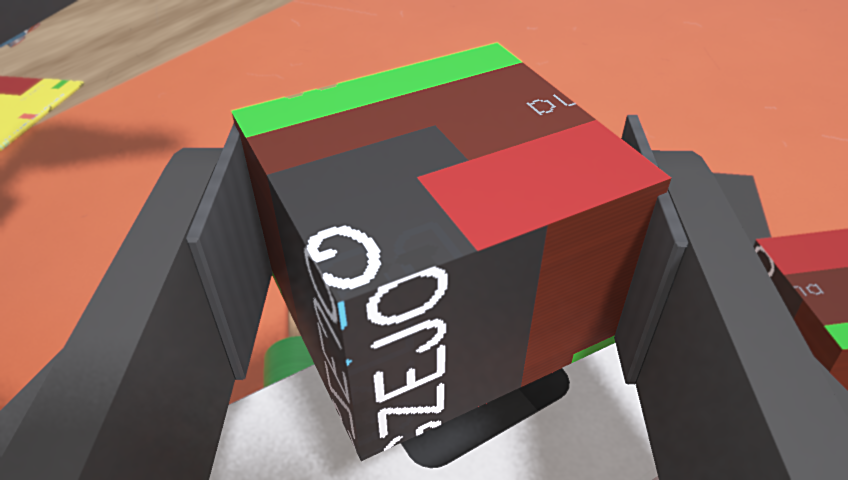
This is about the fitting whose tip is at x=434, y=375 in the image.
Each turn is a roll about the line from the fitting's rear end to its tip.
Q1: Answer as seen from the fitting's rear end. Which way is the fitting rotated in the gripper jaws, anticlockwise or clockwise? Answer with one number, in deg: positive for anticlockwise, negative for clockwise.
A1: 28

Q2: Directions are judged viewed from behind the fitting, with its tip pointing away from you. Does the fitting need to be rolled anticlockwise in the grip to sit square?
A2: no

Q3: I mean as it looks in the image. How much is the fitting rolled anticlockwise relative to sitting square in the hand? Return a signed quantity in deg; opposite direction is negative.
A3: 28
